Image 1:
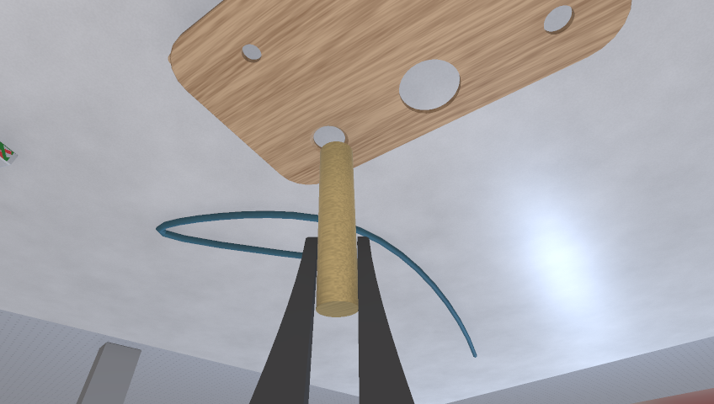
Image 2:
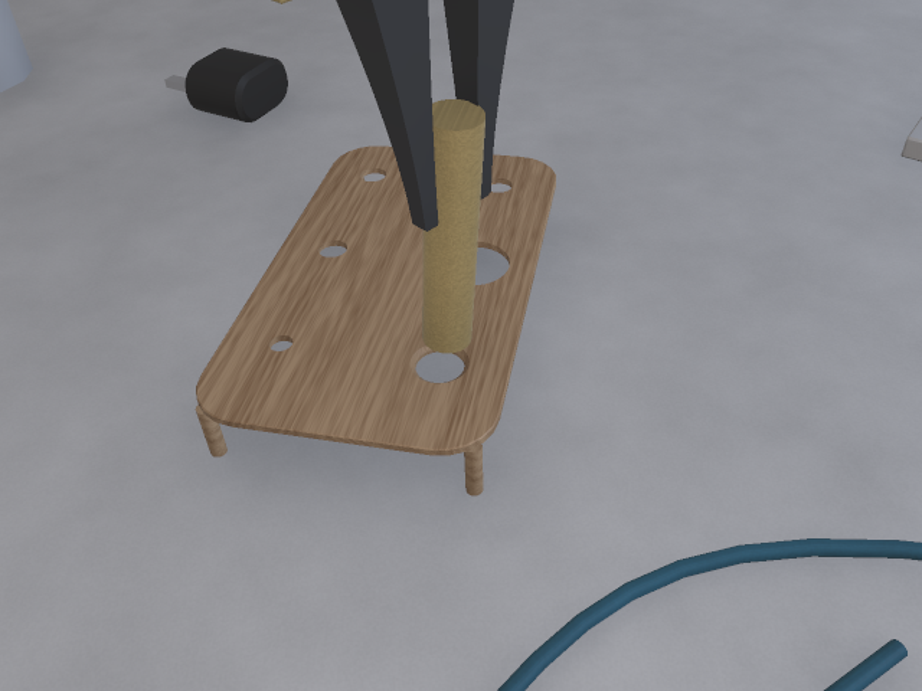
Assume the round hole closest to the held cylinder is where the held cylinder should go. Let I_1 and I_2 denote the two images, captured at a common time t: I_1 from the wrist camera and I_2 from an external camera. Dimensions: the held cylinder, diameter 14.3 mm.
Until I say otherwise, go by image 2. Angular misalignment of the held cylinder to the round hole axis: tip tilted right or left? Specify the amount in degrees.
Left, 4°

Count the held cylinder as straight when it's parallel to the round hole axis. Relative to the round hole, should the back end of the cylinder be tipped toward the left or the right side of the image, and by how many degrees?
Toward the left side, 4 degrees

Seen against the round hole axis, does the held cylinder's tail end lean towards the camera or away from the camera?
Towards

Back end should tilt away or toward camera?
away

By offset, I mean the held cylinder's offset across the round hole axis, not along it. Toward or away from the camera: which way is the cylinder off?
Away from the camera
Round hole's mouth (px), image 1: [329, 140]
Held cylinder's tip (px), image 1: [336, 153]
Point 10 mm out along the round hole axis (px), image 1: [328, 155]
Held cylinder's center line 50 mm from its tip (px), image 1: [337, 253]
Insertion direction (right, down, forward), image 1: [-0.02, -0.75, 0.66]
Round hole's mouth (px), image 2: [439, 362]
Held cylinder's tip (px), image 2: [447, 336]
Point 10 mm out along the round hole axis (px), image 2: [437, 337]
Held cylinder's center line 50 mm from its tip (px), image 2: [452, 190]
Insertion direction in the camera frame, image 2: [0.03, 0.74, 0.67]
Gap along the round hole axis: 8.3 mm
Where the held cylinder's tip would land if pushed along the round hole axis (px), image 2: [448, 357]
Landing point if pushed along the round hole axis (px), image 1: [336, 140]

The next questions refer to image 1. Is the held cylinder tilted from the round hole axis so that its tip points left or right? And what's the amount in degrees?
Left, 1°
